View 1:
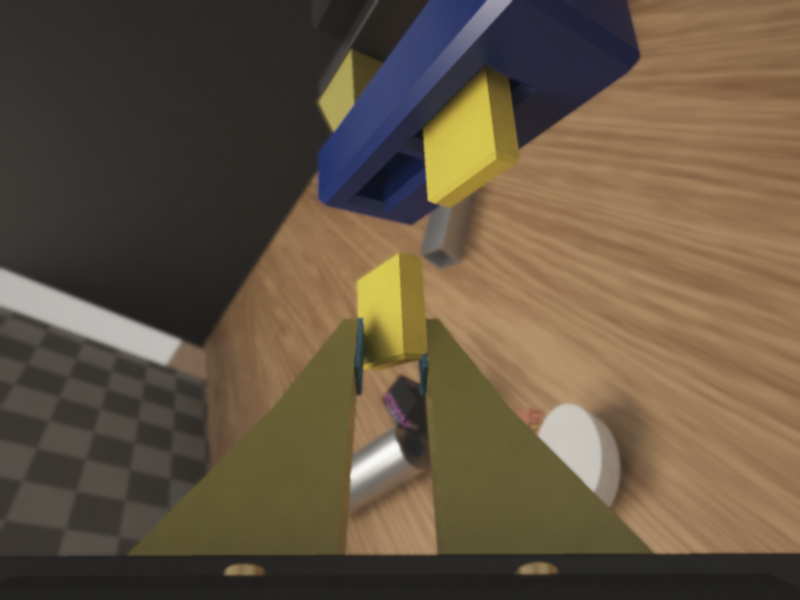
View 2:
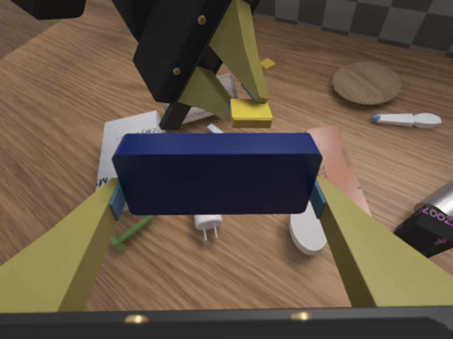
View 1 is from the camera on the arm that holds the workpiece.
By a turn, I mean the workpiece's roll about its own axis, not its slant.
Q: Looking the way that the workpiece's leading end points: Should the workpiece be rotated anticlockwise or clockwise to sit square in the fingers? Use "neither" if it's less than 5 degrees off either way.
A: anticlockwise
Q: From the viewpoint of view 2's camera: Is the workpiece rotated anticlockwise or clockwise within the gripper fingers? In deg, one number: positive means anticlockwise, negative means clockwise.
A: 30
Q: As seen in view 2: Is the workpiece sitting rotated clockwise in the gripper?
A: no
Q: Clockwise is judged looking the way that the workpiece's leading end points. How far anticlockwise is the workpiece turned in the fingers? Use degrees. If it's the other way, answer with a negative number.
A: -30
